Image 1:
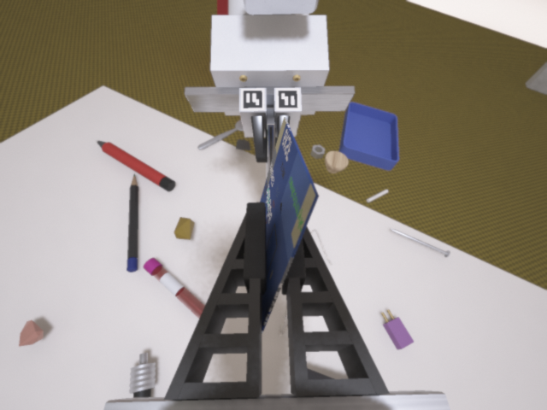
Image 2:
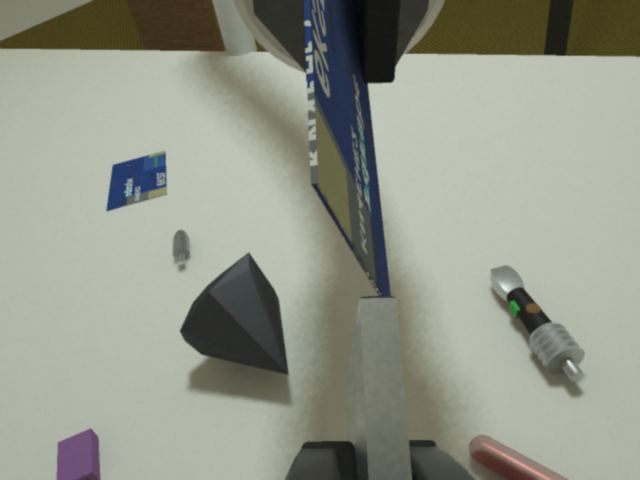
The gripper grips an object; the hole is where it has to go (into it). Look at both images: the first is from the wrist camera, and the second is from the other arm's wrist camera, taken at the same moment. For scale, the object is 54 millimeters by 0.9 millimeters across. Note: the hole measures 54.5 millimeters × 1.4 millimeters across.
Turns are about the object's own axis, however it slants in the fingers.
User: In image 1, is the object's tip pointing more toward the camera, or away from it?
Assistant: away

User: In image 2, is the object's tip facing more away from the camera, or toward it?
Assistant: toward

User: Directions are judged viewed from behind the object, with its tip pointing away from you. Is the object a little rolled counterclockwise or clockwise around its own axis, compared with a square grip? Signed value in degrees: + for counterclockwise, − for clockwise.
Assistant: -16

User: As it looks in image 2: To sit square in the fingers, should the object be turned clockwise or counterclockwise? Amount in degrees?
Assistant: clockwise, 16°

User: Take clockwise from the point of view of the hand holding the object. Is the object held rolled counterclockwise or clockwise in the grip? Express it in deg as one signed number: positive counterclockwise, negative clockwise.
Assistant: -16
